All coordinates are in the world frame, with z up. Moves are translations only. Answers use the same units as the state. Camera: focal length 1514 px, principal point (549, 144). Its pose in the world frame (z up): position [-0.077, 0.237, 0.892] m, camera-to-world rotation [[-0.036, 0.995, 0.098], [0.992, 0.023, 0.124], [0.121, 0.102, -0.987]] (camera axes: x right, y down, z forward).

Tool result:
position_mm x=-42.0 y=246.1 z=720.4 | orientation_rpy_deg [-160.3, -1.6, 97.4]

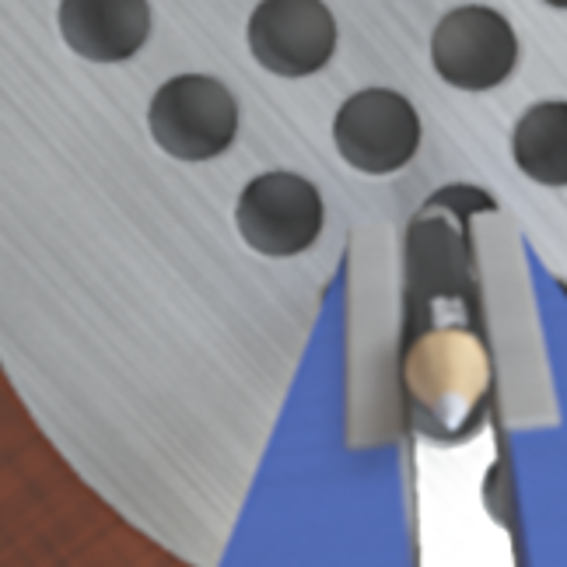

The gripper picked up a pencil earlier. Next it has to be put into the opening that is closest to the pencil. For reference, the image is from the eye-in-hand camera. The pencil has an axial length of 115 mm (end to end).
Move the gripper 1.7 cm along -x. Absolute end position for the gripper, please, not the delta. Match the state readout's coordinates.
x=-59.0 y=246.1 z=720.4
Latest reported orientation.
[-160.3, -1.6, 97.4]
